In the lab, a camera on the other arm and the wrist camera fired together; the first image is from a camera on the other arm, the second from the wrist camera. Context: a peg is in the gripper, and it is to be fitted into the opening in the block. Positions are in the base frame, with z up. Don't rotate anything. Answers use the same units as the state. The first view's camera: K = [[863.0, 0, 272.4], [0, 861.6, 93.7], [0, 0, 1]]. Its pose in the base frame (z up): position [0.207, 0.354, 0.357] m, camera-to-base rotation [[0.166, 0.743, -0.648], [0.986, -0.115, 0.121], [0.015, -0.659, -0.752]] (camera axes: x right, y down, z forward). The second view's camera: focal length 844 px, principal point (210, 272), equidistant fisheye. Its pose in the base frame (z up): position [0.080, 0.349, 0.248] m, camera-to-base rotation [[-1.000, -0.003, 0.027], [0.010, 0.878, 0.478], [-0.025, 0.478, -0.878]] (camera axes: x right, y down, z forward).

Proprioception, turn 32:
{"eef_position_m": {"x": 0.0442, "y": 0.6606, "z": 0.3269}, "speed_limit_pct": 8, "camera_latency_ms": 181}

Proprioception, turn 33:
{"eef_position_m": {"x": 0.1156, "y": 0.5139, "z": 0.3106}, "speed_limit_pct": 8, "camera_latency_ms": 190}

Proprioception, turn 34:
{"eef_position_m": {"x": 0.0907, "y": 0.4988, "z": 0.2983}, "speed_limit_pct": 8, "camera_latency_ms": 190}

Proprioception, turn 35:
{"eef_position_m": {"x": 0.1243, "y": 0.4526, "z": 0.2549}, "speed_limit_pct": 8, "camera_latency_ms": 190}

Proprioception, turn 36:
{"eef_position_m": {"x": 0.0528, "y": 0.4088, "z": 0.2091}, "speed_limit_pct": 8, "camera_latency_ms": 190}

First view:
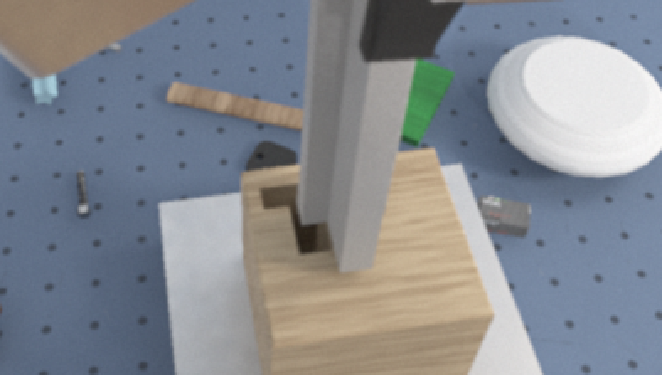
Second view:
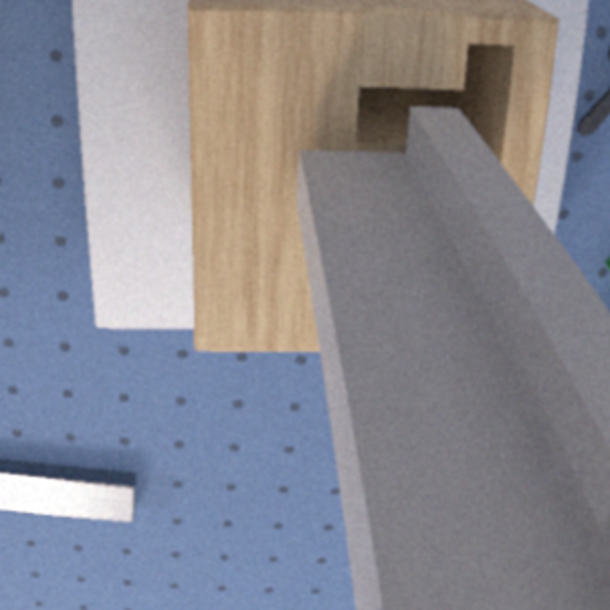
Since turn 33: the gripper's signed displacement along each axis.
{"x": -0.0628, "y": -0.1051, "z": -0.1015}
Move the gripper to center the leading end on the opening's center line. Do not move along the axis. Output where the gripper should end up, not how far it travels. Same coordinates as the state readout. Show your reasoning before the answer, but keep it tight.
Now at {"x": 0.0528, "y": 0.4088, "z": 0.2091}
Move by {"x": -0.0114, "y": -0.0116, "z": 0.0000}
x: 0.0528 - 0.0114 = 0.0414
y: 0.4088 - 0.0116 = 0.3972
z: 0.2091 + 0.0000 = 0.2091
Final answer: {"x": 0.0414, "y": 0.3972, "z": 0.2091}
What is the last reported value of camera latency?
190 ms
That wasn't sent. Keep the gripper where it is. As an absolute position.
{"x": 0.0528, "y": 0.4088, "z": 0.2091}
